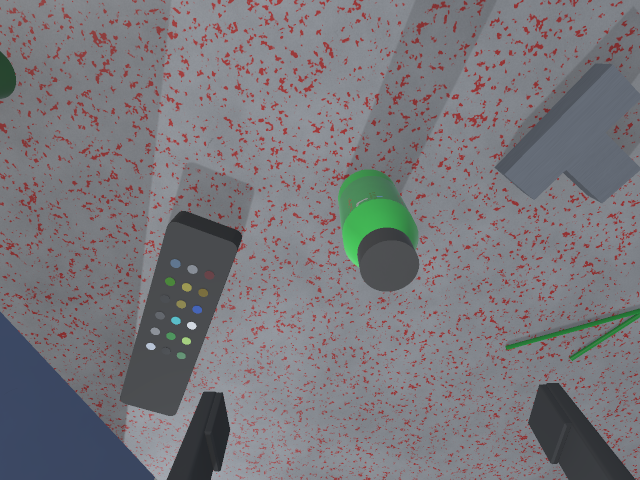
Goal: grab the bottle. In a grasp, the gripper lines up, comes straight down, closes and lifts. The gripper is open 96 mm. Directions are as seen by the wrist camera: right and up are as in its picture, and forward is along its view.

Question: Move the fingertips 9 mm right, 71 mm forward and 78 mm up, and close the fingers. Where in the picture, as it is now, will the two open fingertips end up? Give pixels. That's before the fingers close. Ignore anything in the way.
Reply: (278, 190) and (472, 184)

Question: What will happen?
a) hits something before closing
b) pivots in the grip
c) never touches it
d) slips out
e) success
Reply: c

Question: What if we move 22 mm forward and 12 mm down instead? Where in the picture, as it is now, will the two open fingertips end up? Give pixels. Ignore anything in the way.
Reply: (241, 416) and (499, 410)

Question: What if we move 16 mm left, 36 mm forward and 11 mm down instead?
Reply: (208, 397) and (444, 392)

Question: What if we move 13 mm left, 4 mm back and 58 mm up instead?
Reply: (179, 228) and (495, 218)
